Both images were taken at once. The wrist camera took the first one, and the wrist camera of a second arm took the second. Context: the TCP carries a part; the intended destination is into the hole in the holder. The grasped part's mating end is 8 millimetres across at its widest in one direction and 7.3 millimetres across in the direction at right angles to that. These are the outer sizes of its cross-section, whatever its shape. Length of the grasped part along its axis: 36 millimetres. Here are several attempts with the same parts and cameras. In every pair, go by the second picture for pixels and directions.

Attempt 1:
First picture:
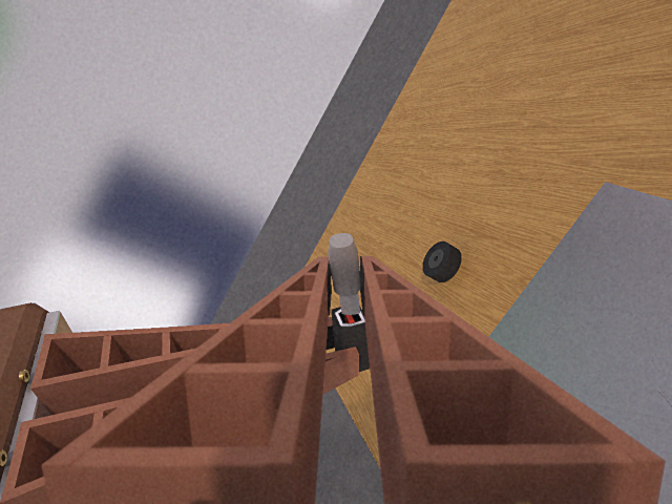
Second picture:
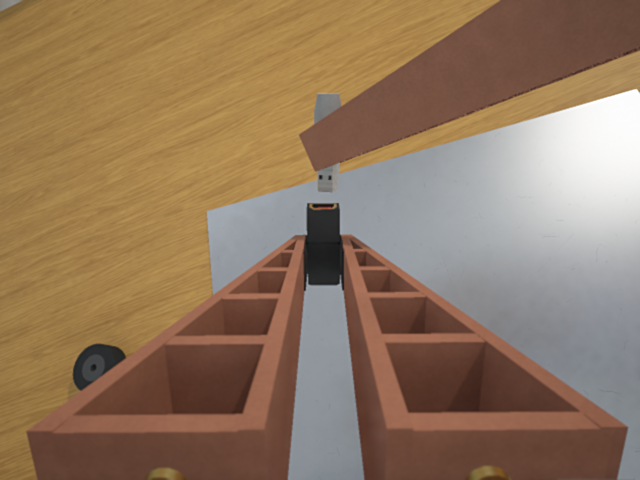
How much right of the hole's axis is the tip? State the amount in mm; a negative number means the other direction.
1.7
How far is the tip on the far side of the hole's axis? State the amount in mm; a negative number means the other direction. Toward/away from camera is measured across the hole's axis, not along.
0.0
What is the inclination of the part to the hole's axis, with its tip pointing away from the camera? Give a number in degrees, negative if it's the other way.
3.2
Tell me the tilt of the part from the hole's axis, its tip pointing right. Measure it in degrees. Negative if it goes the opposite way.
-1.3
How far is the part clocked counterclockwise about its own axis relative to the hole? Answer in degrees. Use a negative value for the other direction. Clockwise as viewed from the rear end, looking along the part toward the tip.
-12.4

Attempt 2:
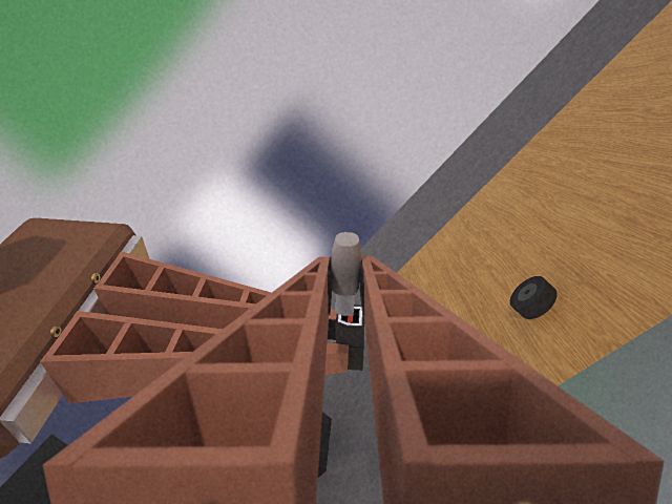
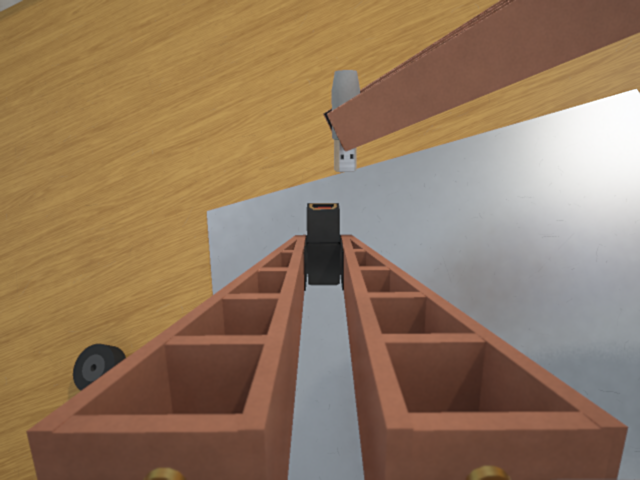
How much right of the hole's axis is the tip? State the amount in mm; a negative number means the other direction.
8.8
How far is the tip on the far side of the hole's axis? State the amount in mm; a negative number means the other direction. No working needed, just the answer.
-1.6
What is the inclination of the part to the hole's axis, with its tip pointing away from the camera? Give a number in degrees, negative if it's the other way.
-2.8
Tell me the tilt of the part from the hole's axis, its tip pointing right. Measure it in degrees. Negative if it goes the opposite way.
0.2
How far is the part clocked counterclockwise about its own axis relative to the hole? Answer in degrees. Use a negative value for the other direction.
5.0

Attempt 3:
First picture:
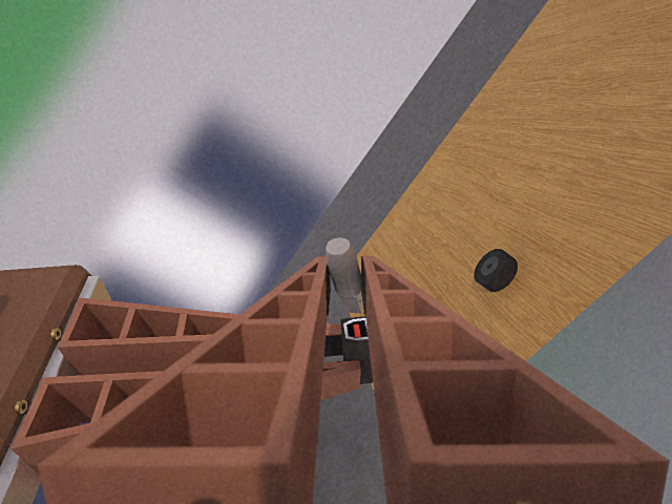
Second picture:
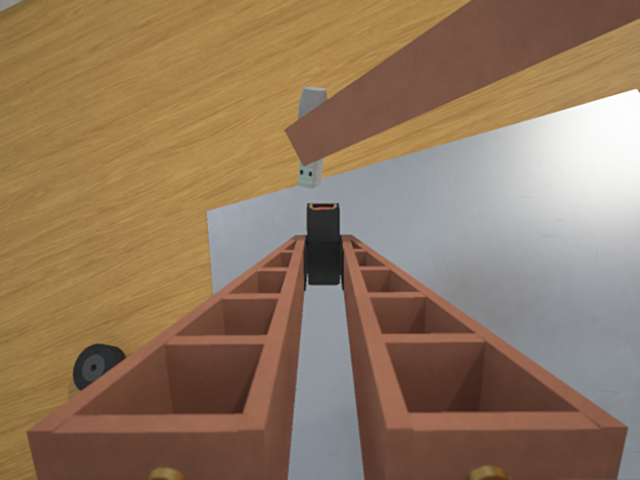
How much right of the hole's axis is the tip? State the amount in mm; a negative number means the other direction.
-5.6
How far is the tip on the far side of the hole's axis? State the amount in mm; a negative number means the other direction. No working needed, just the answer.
0.0
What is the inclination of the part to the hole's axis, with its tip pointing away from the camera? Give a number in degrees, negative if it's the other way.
8.8
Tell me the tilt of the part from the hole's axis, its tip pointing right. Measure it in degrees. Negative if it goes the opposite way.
-4.8
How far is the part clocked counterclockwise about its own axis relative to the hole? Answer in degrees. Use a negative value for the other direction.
-18.8

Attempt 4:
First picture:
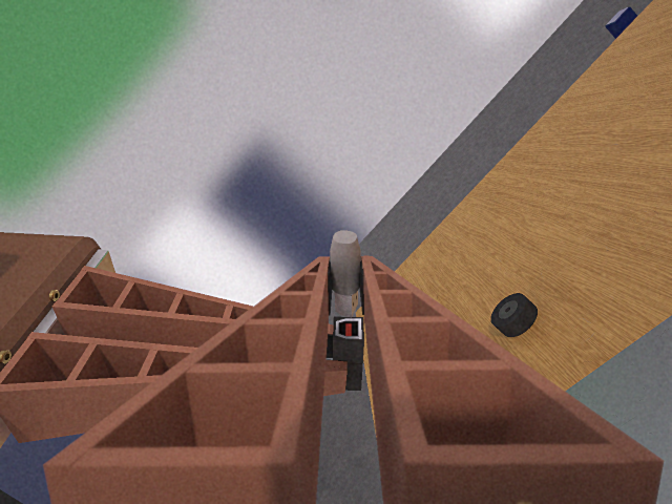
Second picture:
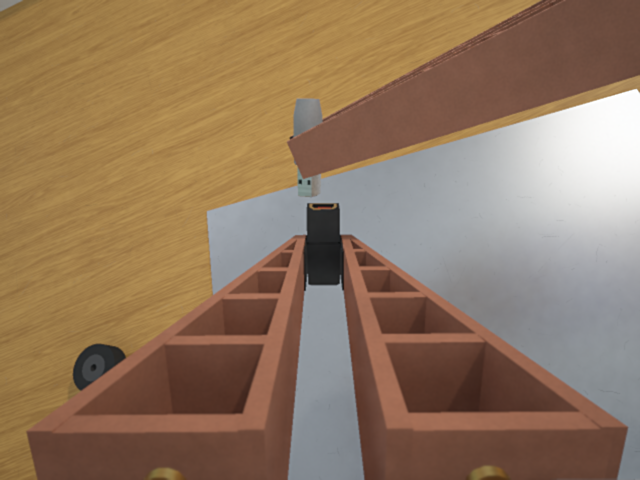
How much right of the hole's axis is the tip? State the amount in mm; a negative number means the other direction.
-5.9
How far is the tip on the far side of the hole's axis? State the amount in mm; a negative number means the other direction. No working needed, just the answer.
-0.9
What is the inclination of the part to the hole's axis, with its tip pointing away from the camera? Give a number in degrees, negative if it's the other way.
1.8
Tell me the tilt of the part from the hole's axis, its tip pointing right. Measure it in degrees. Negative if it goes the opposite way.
-1.2
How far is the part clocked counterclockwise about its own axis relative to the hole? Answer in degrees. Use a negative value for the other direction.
-18.9

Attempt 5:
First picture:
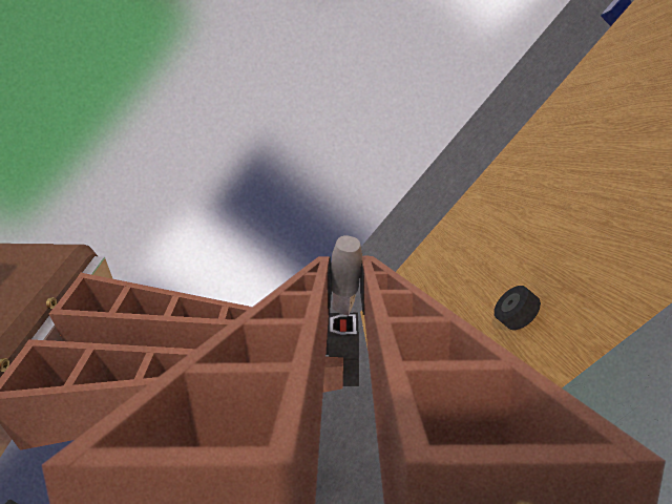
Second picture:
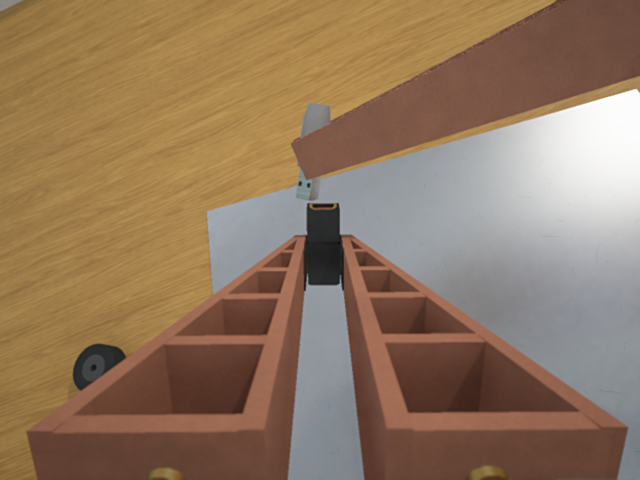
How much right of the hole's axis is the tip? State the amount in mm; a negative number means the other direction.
-6.8
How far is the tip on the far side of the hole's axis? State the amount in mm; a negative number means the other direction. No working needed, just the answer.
0.2
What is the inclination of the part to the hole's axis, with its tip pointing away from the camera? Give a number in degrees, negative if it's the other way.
-4.0
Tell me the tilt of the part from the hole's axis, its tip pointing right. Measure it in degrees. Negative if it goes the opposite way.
-9.6
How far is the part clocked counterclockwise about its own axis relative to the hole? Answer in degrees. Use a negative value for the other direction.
-19.6

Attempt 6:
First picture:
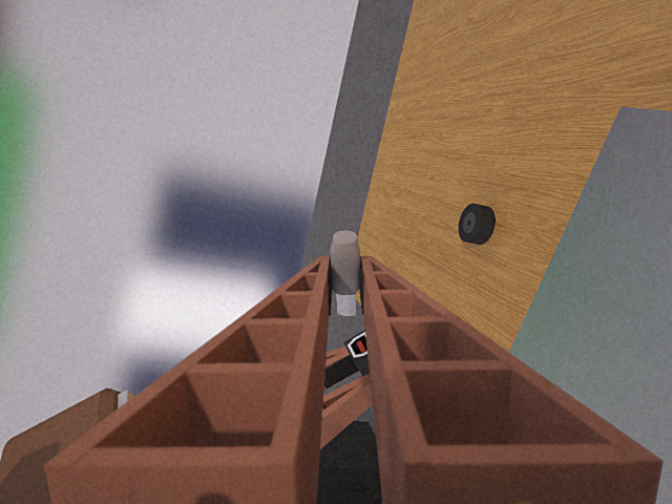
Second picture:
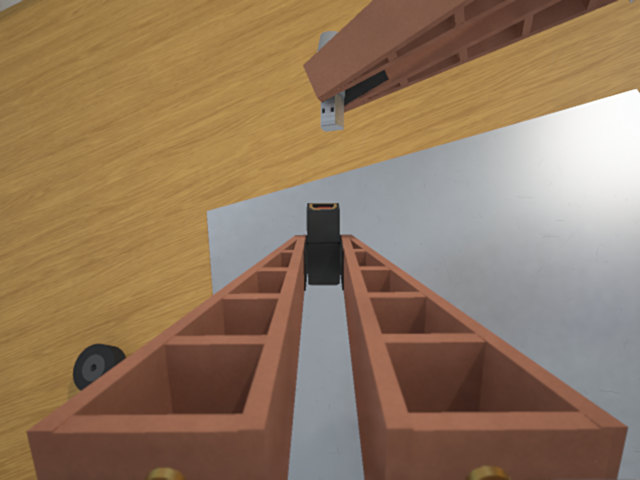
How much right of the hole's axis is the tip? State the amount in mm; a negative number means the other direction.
3.4
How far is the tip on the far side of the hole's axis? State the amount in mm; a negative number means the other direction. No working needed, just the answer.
2.6
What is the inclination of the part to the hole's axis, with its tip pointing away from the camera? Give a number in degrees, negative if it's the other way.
-20.0
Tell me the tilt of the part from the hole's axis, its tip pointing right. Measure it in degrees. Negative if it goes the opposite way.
-0.4
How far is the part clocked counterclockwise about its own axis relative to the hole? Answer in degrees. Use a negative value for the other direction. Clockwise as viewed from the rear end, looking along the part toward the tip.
-20.4
